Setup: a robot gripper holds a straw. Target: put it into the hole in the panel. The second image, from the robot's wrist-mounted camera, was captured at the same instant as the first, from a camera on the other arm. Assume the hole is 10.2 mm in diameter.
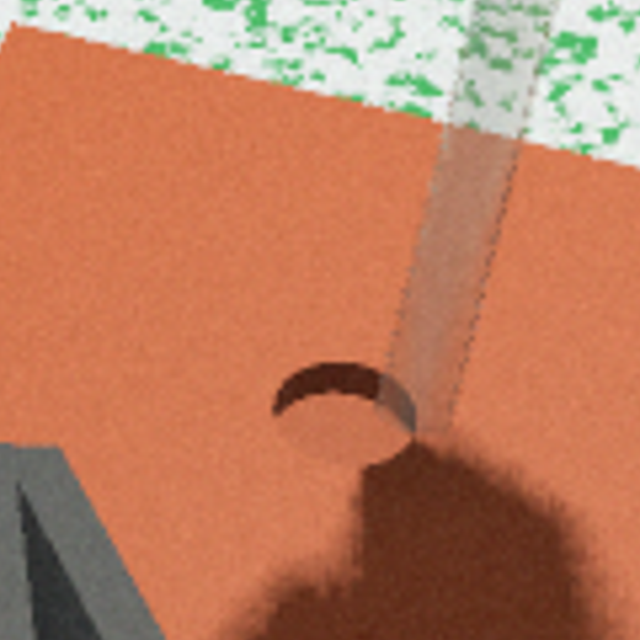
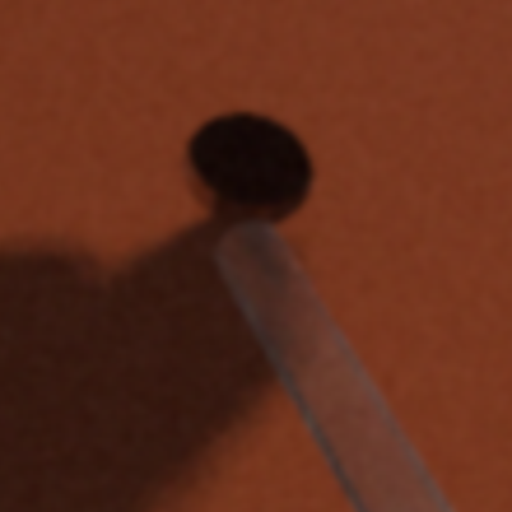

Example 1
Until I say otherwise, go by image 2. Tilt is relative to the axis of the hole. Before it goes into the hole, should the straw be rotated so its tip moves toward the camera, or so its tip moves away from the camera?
It should be rotated so its tip moves toward the camera.

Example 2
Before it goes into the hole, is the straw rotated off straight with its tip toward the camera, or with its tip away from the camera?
It's rotated with its tip away from the camera.

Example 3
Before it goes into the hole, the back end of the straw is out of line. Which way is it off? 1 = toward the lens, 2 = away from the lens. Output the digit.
1

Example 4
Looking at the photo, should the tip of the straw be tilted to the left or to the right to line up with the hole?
To the right.

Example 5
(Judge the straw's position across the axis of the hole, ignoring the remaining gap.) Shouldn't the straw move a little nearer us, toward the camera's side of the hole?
Yes

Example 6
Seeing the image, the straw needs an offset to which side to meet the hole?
The left
